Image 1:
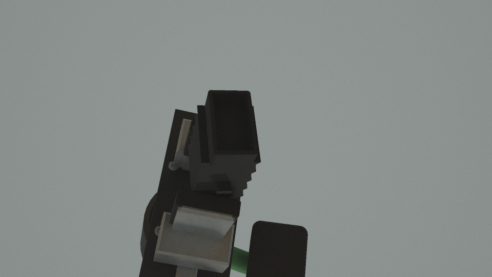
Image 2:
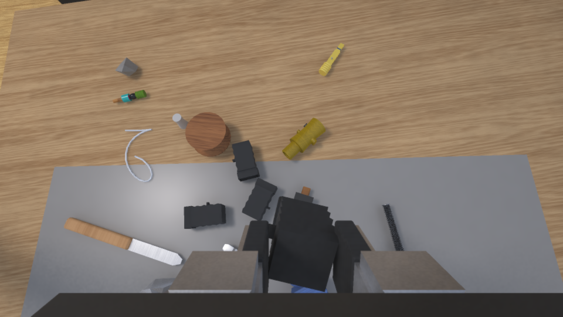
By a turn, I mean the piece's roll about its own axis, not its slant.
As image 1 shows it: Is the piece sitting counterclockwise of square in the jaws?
yes

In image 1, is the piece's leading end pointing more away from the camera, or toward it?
toward

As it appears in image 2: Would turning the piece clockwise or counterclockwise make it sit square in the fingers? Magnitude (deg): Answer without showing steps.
13 deg counterclockwise

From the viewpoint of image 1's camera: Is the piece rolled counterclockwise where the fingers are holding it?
yes

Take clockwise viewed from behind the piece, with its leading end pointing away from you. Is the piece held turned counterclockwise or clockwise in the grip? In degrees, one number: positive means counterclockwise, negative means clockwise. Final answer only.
-13
